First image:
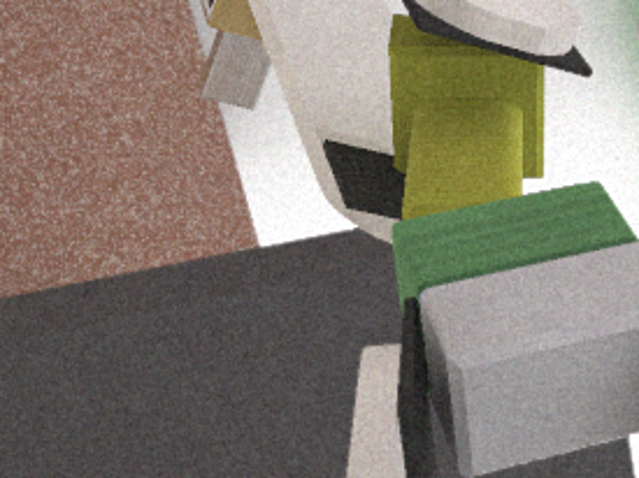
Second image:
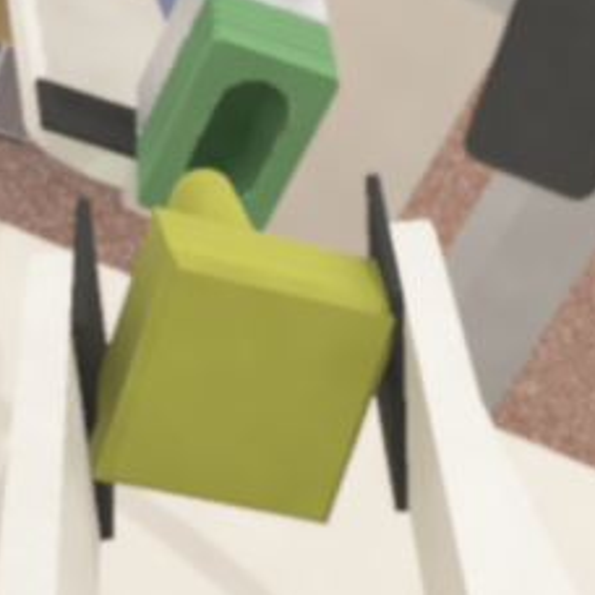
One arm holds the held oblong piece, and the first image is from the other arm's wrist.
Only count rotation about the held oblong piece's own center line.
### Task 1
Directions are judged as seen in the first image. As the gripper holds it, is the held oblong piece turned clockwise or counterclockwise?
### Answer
counterclockwise

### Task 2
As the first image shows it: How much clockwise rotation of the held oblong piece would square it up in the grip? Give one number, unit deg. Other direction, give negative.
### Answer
22

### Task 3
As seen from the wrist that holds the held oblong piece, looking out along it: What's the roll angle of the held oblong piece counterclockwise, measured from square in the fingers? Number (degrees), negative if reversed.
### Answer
-22
